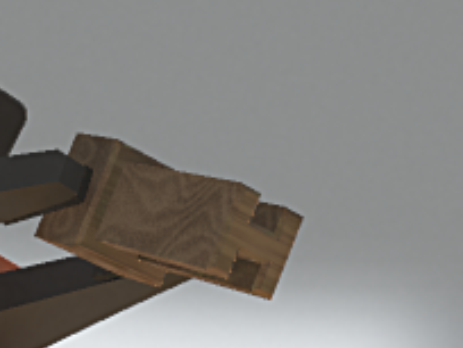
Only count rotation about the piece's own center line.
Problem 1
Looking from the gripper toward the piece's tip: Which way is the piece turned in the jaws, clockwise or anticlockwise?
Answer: Clockwise
